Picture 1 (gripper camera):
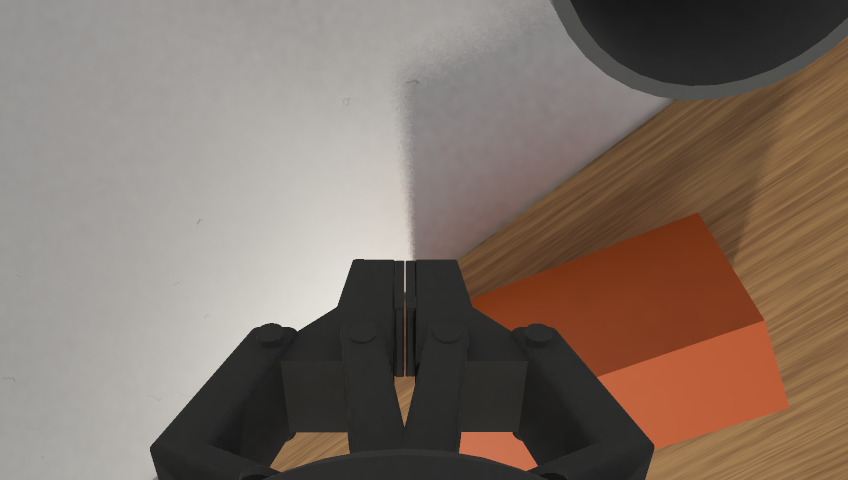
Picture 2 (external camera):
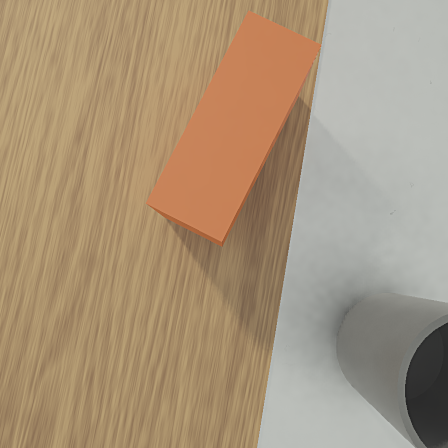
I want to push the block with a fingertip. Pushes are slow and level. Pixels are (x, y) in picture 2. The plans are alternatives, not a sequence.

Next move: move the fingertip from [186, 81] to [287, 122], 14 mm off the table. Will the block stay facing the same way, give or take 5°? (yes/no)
no

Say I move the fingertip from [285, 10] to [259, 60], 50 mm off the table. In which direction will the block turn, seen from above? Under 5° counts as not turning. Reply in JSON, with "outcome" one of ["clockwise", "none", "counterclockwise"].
{"outcome": "none"}

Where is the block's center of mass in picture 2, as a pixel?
[234, 141]
